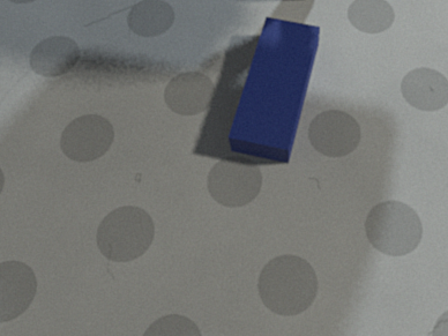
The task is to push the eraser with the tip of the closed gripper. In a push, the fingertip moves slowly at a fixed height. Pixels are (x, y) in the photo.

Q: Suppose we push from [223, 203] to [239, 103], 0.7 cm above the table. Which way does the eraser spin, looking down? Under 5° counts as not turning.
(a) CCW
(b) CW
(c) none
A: b
